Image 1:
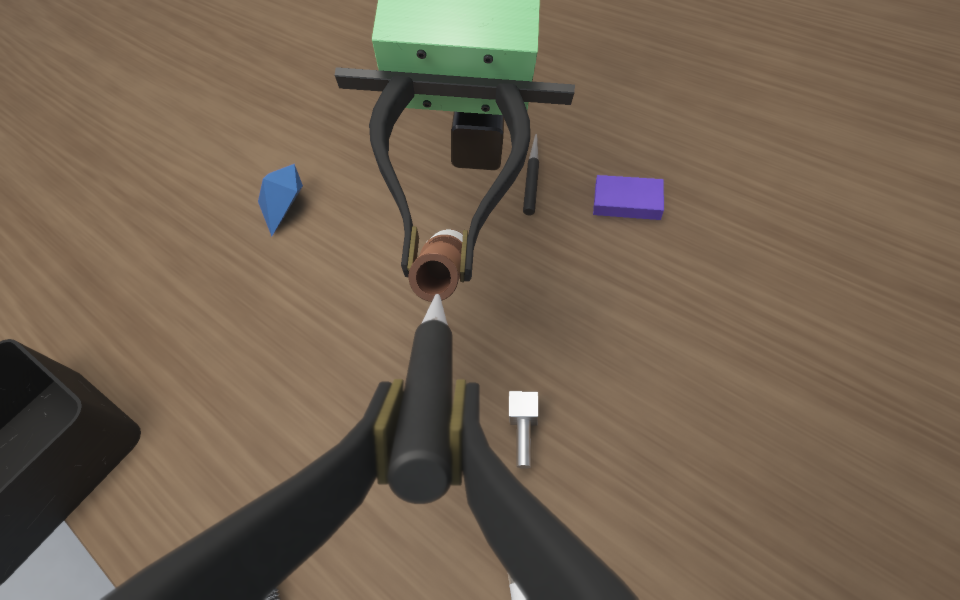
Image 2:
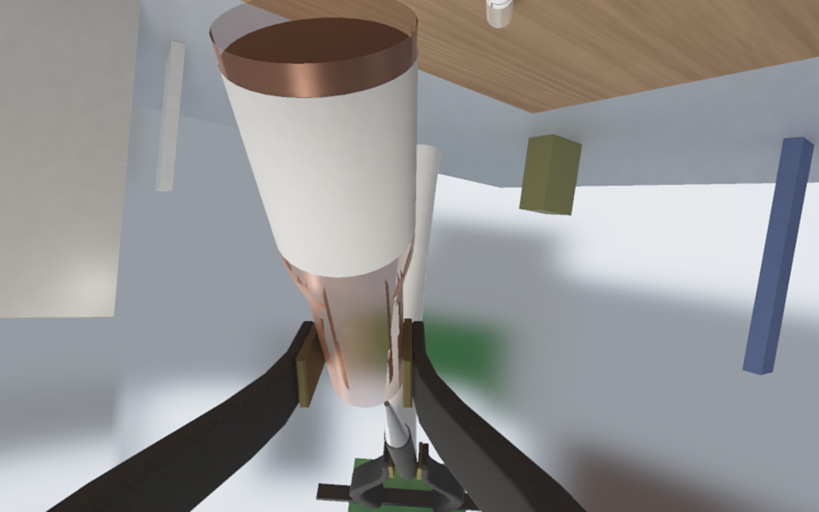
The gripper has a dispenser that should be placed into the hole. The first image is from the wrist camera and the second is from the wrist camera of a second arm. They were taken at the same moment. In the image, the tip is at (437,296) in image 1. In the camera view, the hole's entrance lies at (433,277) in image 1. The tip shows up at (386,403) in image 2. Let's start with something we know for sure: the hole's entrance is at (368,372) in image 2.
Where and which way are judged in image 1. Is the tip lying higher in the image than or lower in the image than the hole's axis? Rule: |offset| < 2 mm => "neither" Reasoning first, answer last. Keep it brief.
Tip at (437,296), hole at (433,277)
Gap along the axis ≈ 27.2 mm
Pushed straight in, it lands at (443,283)
Its miss has a component of 5.9 px toward the bottom of the picture
Scale that way ≈ 2.22 px/mm
Offset = 5.9 / 2.22 = 2.7 mm
Answer: lower
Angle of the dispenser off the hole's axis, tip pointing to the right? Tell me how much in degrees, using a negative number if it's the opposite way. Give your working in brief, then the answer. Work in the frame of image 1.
Tip at (437,296)
50 mm back along its center line: (432,348)
If it were straight, that would be at (421,332)
The difference has a component of 10.5 px to the right
At about 3.4 px/mm, that's 10.5 / 3.4 = 3.1 mm
Its rear end leans asin(3.1 / 50) = 4° that way, so its tip points to the left
Answer: -4
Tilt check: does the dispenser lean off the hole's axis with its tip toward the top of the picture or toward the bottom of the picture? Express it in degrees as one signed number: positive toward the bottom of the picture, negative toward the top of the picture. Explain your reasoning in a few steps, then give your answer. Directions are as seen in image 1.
Tip at (437,296)
50 mm back along its center line: (432,348)
If it were straight, that would be at (421,332)
The difference has a component of 16.6 px toward the bottom of the picture
At about 3.26 px/mm, that's 16.6 / 3.26 = 5.1 mm
Its rear end leans asin(5.1 / 50) = 6° that way, so its tip points toward the top of the picture
Answer: -6
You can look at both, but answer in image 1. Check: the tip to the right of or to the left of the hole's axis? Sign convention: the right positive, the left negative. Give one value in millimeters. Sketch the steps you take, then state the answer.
Tip at (437,296), hole at (433,277)
Gap along the axis ≈ 27.2 mm
Pushed straight in, it lands at (443,283)
Its miss has a component of 9.7 px to the right
Scale that way ≈ 2.25 px/mm
Offset = 9.7 / 2.25 = 4.3 mm
Answer: 4.3
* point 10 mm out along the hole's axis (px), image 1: (431,281)
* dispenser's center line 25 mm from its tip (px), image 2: (393,424)
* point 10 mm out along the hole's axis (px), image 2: (370,387)
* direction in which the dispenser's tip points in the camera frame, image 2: [-0.07, -0.61, -0.79]
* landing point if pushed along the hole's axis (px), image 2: (383,365)
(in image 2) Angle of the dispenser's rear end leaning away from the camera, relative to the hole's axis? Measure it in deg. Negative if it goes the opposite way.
5
